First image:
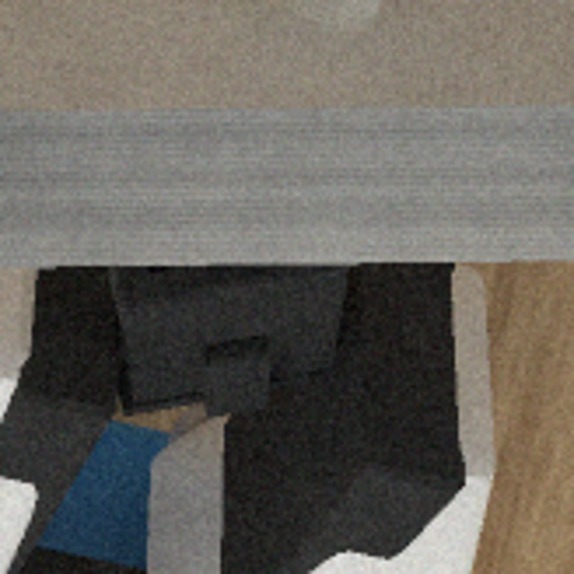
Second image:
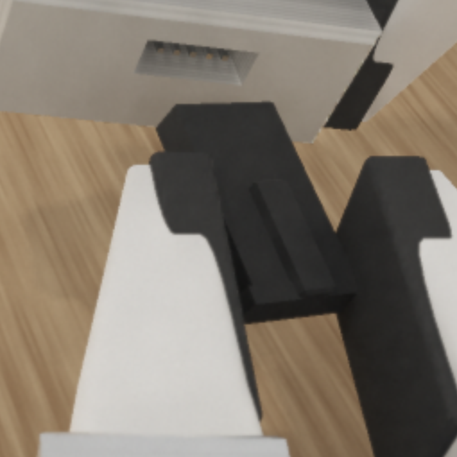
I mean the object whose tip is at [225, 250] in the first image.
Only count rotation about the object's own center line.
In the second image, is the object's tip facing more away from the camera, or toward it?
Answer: Away

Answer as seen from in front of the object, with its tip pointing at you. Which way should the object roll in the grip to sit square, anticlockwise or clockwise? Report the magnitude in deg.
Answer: Clockwise, 19°

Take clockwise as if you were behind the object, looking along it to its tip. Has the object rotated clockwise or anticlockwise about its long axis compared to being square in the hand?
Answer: Clockwise
